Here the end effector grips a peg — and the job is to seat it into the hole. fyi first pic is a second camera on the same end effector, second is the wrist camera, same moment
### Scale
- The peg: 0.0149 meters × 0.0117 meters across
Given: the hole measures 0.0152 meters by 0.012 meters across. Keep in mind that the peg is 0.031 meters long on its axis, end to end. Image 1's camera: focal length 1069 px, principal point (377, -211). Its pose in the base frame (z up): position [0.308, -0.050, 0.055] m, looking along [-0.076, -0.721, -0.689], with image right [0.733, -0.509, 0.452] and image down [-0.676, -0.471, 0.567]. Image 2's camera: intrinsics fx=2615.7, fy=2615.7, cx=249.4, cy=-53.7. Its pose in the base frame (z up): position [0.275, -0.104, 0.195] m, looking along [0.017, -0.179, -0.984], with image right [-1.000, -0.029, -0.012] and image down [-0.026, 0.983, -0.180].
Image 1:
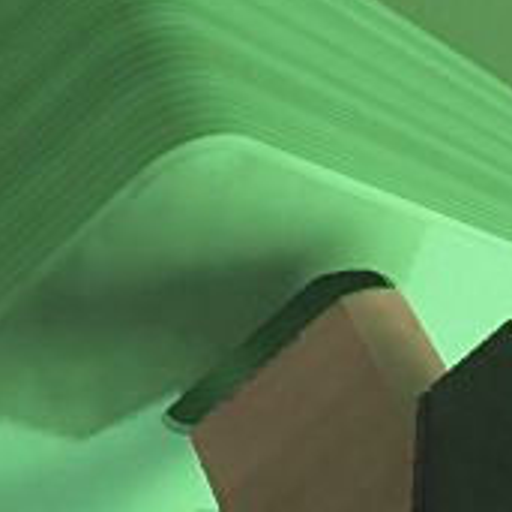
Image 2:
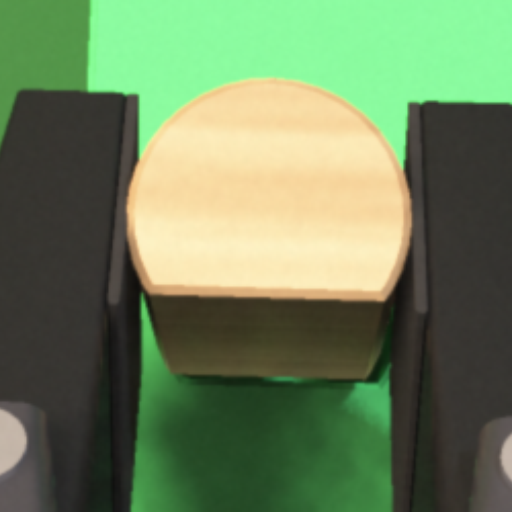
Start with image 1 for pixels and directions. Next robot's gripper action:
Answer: Tilt the peg's rear end 3° to the left and 6° nearer to the camera, pivoting on its tip. Shift the peg 1 mm to the left. Then push it straight in.
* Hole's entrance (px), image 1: (283, 354)
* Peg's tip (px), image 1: (299, 361)
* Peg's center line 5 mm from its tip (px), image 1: (338, 441)
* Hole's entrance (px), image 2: (282, 311)
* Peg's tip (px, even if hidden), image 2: (269, 310)
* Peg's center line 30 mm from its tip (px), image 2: (268, 217)
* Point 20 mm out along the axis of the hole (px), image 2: (282, 296)
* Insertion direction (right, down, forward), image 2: [0.01, 0.18, 0.98]
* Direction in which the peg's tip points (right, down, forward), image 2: [0.01, 0.29, 0.96]
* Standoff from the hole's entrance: 1 mm
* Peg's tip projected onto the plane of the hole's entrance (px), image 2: (269, 310)
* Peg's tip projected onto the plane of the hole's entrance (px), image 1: (292, 346)
